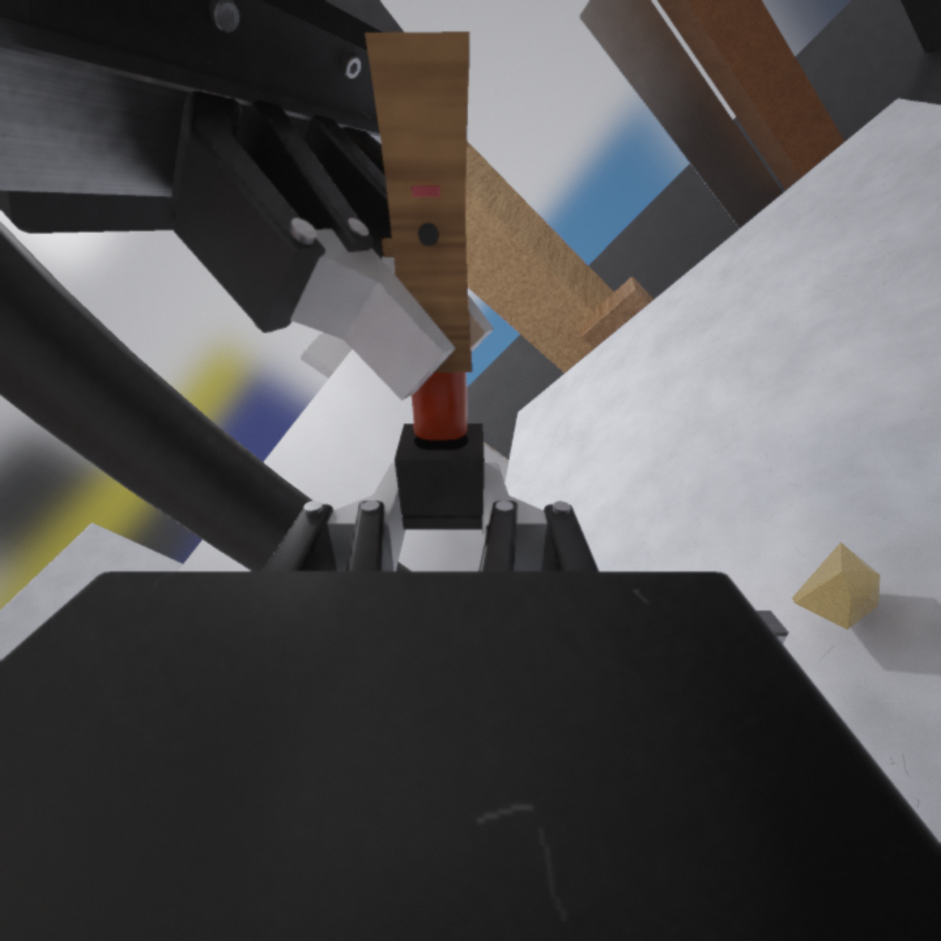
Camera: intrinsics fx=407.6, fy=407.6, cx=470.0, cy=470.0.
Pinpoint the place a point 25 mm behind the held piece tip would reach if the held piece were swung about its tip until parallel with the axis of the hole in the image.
(436, 347)

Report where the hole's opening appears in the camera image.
(441, 440)

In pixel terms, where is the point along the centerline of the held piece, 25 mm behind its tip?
(436, 345)

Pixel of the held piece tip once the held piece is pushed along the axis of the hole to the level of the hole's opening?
(441, 439)

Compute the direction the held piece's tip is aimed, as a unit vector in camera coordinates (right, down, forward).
[0.01, 0.85, 0.53]

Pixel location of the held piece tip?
(440, 431)

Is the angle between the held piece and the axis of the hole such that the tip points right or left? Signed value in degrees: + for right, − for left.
0

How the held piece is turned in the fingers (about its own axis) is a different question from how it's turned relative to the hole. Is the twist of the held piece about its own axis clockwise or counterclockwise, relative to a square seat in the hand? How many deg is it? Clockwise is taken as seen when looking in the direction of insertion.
counterclockwise, 27 deg

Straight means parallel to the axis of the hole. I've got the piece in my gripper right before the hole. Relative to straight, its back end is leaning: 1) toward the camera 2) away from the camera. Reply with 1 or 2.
2
